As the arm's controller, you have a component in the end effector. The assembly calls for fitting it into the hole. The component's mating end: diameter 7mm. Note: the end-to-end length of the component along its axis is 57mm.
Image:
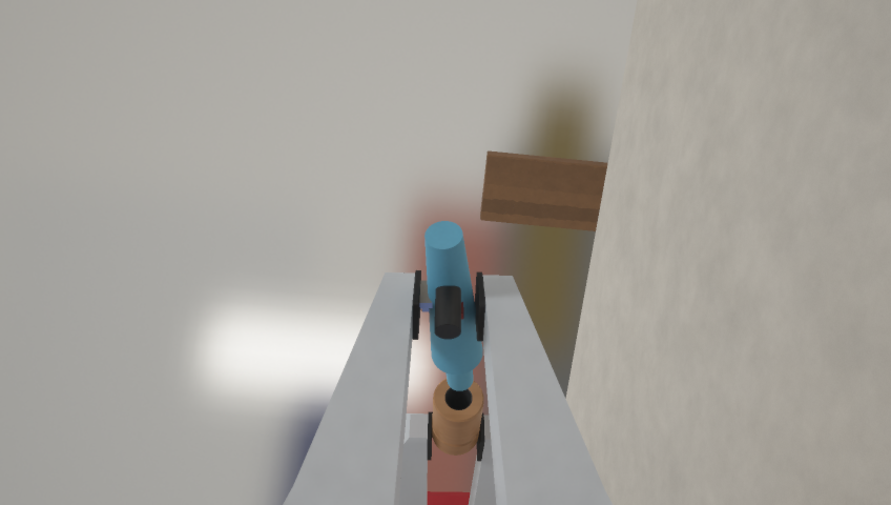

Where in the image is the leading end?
(460, 379)
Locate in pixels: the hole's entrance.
(458, 397)
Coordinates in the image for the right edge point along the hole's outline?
(471, 398)
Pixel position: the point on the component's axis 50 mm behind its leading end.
(446, 257)
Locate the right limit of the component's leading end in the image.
(473, 380)
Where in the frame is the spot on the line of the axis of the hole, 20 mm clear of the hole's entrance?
(462, 359)
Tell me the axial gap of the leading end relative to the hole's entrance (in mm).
9.9 mm
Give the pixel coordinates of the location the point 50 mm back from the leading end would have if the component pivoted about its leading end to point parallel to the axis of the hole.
(471, 257)
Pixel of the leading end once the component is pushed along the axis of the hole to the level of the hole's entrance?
(458, 397)
